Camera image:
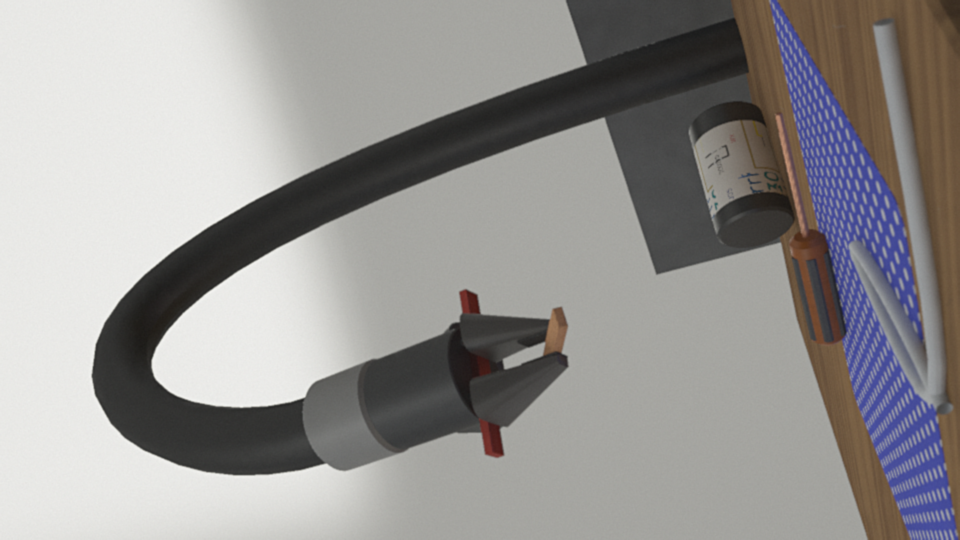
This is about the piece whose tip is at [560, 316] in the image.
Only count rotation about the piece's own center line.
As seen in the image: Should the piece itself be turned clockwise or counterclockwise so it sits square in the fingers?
Clockwise
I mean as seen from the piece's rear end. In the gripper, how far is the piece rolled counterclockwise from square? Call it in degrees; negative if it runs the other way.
-6.0
